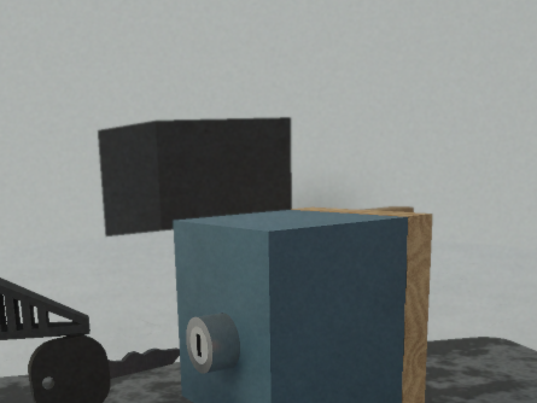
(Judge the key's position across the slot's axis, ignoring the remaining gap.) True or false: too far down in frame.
True
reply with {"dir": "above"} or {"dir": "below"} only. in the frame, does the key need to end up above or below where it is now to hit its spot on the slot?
{"dir": "above"}
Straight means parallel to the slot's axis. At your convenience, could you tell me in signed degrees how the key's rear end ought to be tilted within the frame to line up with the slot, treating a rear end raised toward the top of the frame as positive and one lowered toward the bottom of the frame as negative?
+3°
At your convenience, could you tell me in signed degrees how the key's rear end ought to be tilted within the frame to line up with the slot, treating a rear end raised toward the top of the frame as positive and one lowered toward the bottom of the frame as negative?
+3°
